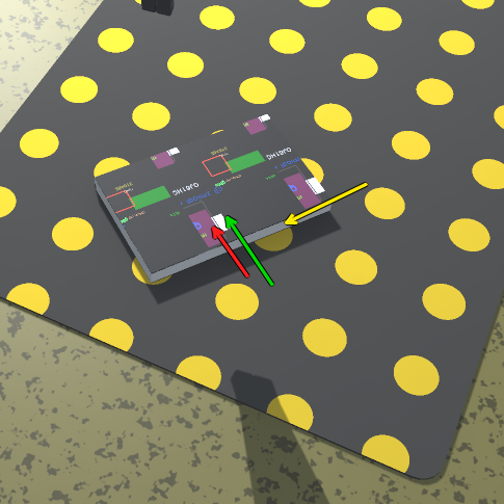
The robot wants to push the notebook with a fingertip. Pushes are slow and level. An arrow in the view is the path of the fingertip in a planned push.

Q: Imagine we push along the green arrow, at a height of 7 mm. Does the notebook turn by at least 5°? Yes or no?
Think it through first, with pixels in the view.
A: The push goes from [272, 284] to [227, 217].
In the view, it goes mostly up.
The center of mass is at [212, 194].
The push's line passes through the center of mass.
Pushing up, through the center of mass, slides it with almost no turn.
Answer: No
